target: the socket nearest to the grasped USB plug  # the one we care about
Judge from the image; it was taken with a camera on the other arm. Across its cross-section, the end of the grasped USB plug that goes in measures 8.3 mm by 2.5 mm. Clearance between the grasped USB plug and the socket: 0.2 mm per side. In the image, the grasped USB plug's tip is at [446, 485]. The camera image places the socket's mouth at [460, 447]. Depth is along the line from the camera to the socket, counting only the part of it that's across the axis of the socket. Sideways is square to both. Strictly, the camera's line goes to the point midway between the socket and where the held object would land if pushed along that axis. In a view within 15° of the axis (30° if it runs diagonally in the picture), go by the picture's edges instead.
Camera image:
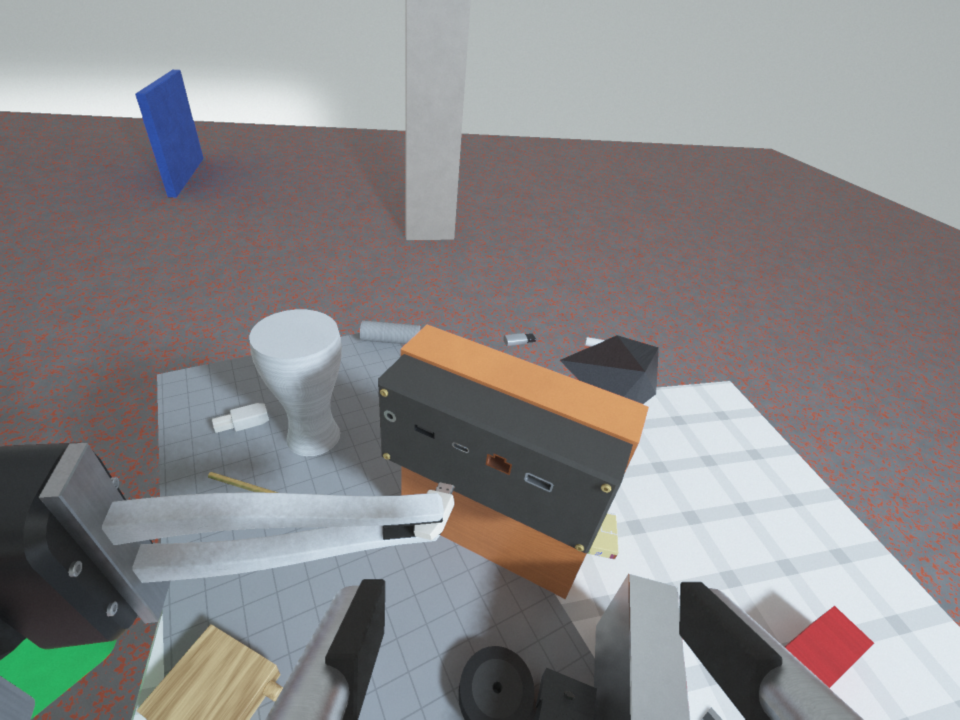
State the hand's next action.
Swing the grasped USB plug's rear end 6.7 deg left and 3.4 deg farther from the camera, pivoting on its tip. Roll it 10.9 deg clockwise, as seen from its rear end. Shift the grasped USB plug 4.8 mm left and 2.6 mm farther from the camera. Then slide it straight in.
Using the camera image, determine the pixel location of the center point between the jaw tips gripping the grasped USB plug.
[440, 516]
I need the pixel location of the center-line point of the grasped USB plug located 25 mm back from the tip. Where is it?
[426, 528]
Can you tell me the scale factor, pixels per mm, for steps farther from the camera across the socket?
1.2
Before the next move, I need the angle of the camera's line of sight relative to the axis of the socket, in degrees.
53.2 deg
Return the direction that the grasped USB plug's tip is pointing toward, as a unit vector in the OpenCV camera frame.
[0.31, -0.56, 0.77]
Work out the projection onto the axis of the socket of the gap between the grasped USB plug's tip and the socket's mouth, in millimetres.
24.8 mm
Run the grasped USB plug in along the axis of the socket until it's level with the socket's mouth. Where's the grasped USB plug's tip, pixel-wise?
[469, 450]
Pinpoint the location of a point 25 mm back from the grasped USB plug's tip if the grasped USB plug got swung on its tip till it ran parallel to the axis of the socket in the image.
[419, 526]
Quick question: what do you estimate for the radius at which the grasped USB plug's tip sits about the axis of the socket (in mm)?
5.5 mm
